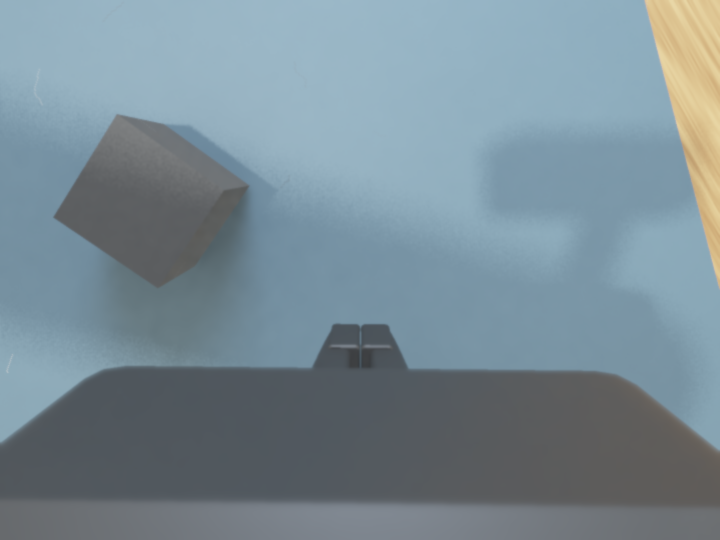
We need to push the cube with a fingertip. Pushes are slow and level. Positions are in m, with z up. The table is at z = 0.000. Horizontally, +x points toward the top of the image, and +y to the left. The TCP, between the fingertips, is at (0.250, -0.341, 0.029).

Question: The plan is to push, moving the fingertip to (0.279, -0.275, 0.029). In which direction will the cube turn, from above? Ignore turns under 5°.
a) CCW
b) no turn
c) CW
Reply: c
